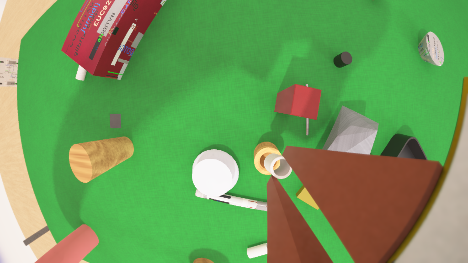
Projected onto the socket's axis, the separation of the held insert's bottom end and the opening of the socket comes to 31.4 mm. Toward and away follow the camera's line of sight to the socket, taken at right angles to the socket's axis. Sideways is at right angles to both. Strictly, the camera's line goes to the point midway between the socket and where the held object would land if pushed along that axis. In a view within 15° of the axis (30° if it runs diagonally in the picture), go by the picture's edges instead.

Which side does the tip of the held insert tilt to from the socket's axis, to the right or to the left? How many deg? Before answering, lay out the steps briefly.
Tip at [273, 162]
30 mm back along its center line: [281, 167]
If it were straight, that would be at [277, 174]
The difference has a component of 5.5 px to the right
At about 1.3 px/mm, that's 5.5 / 1.3 = 4.2 mm
Its rear end leans asin(4.2 / 30) = 8° that way, so its tip points to the left
Answer: 8° left
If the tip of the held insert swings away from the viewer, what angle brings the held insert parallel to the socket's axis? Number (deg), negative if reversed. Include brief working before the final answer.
Tip at [273, 162]
30 mm back along its center line: [281, 167]
If it were straight, that would be at [277, 174]
The difference has a component of 4.7 px toward the viewer
At about 1.2 px/mm, that's 4.7 / 1.2 = 3.9 mm
Its rear end leans asin(3.9 / 30) = 7° that way, so its tip points away from the viewer
Answer: -7
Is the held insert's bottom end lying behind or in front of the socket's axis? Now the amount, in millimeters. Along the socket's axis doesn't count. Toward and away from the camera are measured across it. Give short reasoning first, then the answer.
Tip at [273, 162], socket at [268, 161]
Gap along the axis ≈ 31.4 mm
Pushed straight in, it lands at [269, 154]
Its miss has a component of 6.0 px toward the viewer
Scale that way ≈ 0.87 px/mm
Offset = 6.0 / 0.87 = 6.9 mm
Answer: 6.9 mm in front
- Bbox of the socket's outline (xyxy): [259, 152, 277, 169]
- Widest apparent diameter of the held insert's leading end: 19 px
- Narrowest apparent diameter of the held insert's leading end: 18 px
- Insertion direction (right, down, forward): [0.09, -0.13, 0.99]
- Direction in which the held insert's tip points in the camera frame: [0.00, 0.05, 1.00]
